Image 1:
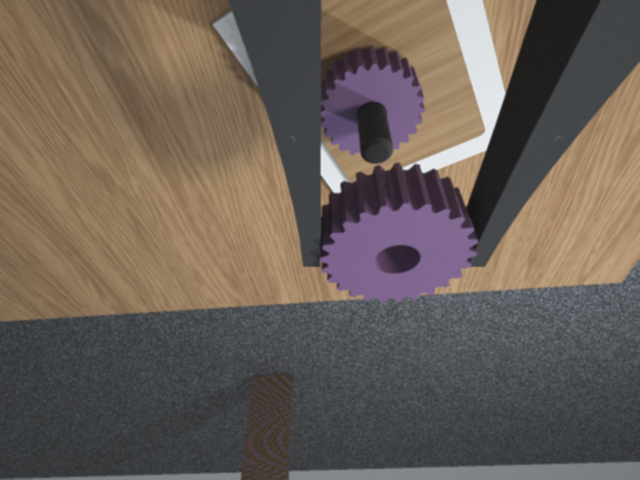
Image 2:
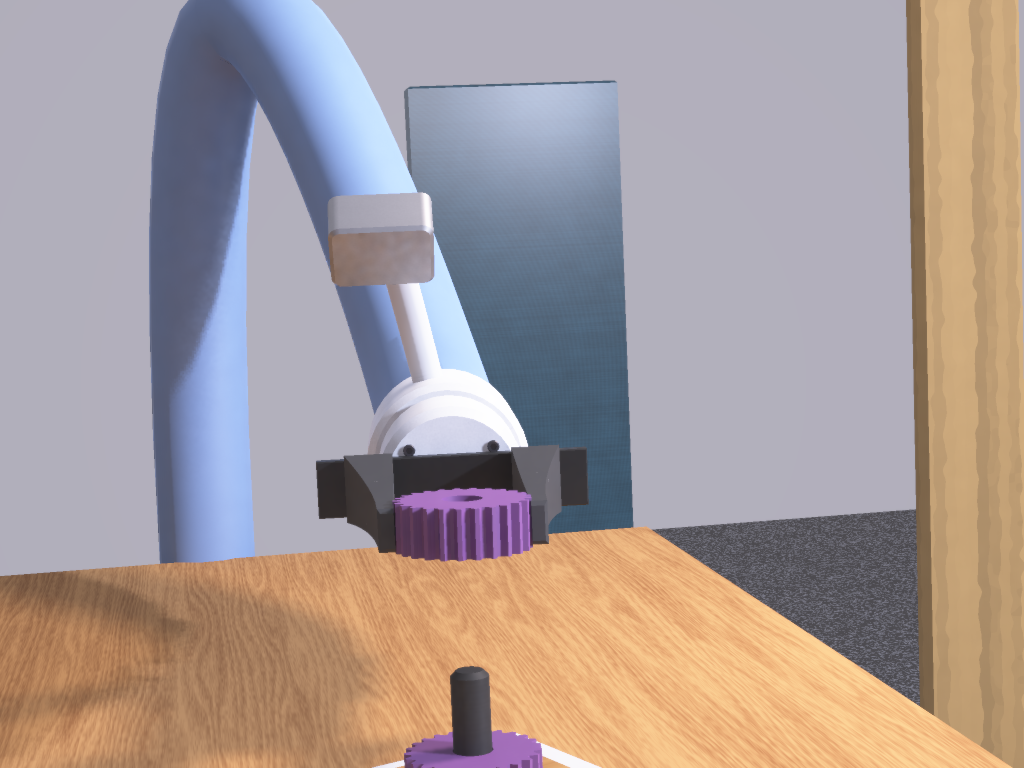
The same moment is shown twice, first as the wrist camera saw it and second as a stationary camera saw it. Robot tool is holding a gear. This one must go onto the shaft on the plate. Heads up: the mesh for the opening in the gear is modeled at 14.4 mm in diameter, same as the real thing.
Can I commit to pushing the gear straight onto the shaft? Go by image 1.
No. Move the gear 1 mm to the left and 4 mm away from the viewer. Then push it straight on.
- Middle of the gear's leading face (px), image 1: [390, 219]
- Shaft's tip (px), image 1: [377, 153]
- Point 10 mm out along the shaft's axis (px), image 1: [379, 169]
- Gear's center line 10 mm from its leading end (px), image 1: [394, 241]
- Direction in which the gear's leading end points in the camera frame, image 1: [-0.01, -0.75, 0.66]
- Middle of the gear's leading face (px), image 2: [463, 548]
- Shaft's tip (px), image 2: [469, 669]
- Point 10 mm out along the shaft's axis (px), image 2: [468, 641]
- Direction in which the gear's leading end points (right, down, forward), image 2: [0.03, 1.00, 0.09]
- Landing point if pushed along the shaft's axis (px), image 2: [469, 666]
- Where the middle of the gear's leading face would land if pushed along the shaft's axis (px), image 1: [378, 144]
